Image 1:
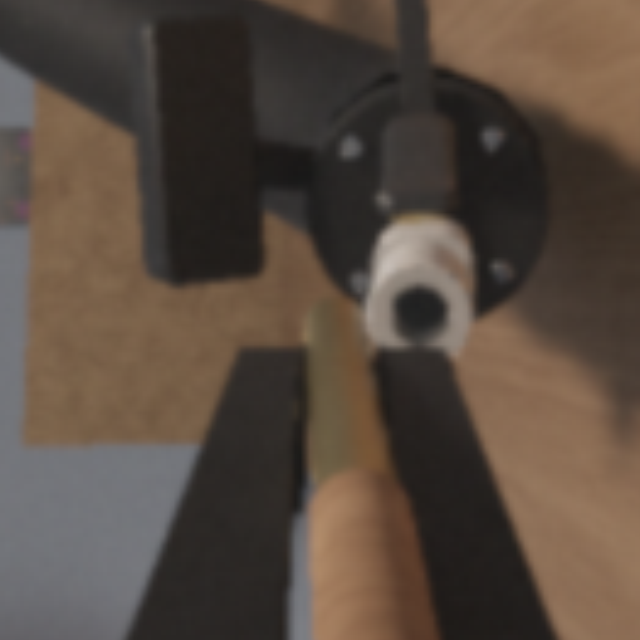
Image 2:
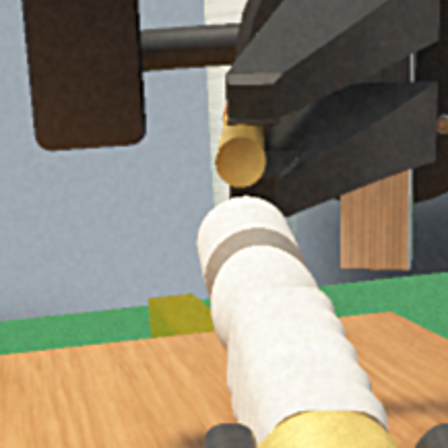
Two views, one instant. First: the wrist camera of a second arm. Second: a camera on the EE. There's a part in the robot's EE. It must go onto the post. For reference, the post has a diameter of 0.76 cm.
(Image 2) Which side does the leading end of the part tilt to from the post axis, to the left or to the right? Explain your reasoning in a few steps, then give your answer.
Leading end at (243,241)
50 mm back along its center line: (292,383)
If it were straight, that would be at (239,340)
The difference has a component of 54.8 px to the right
At about 9.25 px/mm, that's 54.8 / 9.25 = 5.9 mm
Its tail end leans asin(5.9 / 50) = 7° that way, so its leading end points to the left
=> left

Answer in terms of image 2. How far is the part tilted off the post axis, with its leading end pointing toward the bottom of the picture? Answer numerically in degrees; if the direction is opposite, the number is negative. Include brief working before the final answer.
Leading end at (243,241)
50 mm back along its center line: (292,383)
If it were straight, that would be at (239,340)
The difference has a component of 43.0 px toward the bottom of the picture
At about 8.7 px/mm, that's 43.0 / 8.7 = 4.9 mm
Its tail end leans asin(4.9 / 50) = 6° that way, so its leading end points toward the top of the picture
=> -6

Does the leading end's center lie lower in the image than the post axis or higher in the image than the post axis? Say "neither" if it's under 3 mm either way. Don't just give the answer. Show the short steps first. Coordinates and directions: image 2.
Leading end at (243,241), post at (240,162)
Gap along the axis ≈ 4.7 mm
Pushed straight on, it lands at (243,235)
Its miss has a component of 73.0 px toward the bottom of the picture
Scale that way ≈ 6.51 px/mm
Offset = 73.0 / 6.51 = 11.2 mm
=> lower
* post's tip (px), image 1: (335,324)
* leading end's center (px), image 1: (419,315)
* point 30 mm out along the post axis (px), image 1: (328,269)
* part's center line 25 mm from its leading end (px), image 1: (422,289)
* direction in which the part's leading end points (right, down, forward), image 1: [-0.07, -0.01, -1.00]
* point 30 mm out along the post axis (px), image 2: (237,197)
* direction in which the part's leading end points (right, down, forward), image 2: [0.00, -0.42, 0.91]
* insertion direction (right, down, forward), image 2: [0.12, -0.32, 0.94]
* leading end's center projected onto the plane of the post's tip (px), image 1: (423,325)
